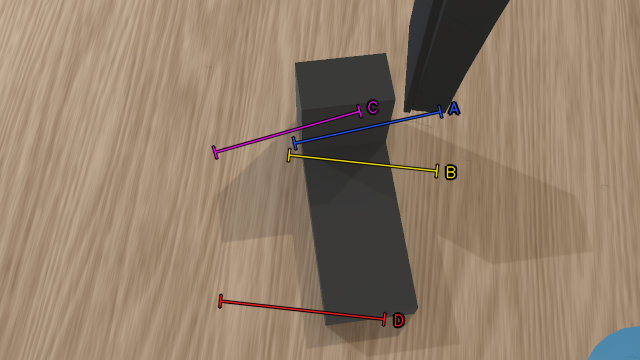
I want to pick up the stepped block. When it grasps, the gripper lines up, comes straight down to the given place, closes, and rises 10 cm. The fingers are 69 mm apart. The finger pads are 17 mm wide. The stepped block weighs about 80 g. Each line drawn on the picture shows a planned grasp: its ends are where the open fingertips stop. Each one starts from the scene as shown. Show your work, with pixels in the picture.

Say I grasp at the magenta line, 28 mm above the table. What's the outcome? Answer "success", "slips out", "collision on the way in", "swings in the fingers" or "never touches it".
Open fingertips: (215, 152) and (359, 111)
Way in: a finger hits the stepped block at (370, 99).
Answer: collision on the way in

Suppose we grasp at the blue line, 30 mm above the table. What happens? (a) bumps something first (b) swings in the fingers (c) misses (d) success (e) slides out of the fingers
Open fingertips: (294, 143) and (440, 111)
Way in: clear.
The fingers overlap it by 22 mm from their tips.
Width at the pads: 41 mm
Once gripped, the pads press on it about 5° from head-on.
Weight: about 80 g
Center of mass: (348, 162), 13 mm horizontally from the middle of where it's gripped
The pads can hold that.
Answer: d
